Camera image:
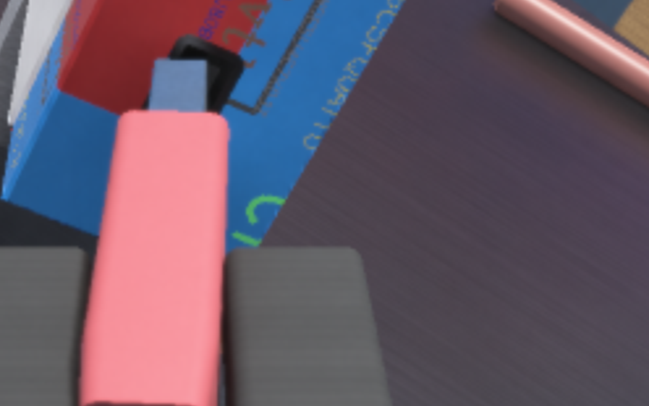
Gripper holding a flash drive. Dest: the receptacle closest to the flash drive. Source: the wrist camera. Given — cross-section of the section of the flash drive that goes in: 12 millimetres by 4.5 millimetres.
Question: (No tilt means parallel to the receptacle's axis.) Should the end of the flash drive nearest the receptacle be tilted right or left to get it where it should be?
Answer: left
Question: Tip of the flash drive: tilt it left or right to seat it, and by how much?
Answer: Left by 3.8°
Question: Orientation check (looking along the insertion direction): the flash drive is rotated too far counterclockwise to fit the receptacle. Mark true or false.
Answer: True
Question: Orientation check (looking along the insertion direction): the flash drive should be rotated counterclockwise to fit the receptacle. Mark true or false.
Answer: False
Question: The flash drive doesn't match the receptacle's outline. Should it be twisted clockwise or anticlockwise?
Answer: clockwise
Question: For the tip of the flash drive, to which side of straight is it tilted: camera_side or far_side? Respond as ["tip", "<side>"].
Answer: ["tip", "camera_side"]
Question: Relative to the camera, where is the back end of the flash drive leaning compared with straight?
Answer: Away from the camera
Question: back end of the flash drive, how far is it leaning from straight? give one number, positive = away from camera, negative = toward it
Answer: +3.4°
